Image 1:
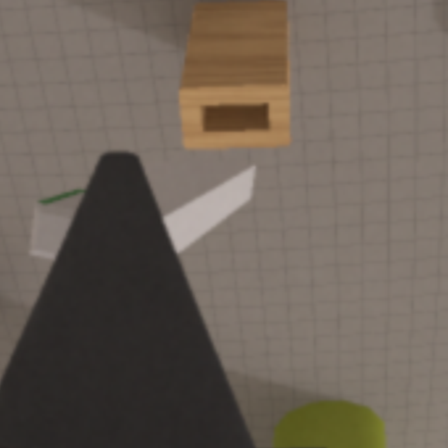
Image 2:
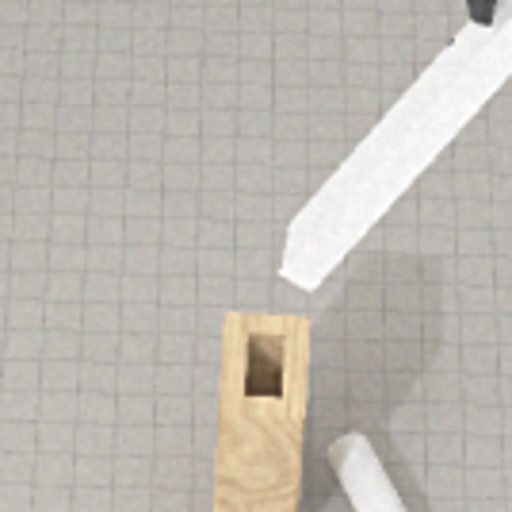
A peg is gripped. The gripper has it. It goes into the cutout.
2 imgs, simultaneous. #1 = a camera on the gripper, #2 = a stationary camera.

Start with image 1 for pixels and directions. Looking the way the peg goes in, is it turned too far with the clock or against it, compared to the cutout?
With it
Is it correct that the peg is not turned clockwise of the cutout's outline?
No
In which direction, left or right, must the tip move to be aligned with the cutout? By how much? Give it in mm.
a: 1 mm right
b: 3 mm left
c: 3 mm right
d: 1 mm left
c
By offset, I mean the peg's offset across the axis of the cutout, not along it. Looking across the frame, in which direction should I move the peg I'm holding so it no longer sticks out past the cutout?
To the right.
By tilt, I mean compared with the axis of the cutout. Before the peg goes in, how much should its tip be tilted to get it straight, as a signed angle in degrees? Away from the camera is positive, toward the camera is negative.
-30°
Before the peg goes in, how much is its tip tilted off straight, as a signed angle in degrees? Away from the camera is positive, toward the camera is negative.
+30°
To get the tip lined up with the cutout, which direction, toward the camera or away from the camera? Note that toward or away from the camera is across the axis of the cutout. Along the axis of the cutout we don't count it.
away
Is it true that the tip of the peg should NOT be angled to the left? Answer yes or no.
no
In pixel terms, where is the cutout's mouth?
(235, 117)
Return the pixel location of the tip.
(217, 175)
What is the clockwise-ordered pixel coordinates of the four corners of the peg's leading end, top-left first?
(188, 159), (250, 168), (247, 192), (185, 182)
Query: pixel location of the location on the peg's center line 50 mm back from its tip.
(166, 202)
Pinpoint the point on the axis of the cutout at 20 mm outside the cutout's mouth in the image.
(232, 160)
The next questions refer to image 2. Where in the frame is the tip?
(297, 260)
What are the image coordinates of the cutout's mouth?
(265, 364)
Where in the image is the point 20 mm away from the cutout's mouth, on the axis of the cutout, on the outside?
(268, 309)
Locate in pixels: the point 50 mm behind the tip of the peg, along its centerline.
(428, 115)
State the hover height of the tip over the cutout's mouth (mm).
35 mm
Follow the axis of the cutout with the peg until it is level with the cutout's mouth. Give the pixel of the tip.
(290, 358)
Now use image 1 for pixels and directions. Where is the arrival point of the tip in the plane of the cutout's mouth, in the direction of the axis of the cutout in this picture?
(225, 100)
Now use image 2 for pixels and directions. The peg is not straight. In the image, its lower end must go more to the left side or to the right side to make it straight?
right
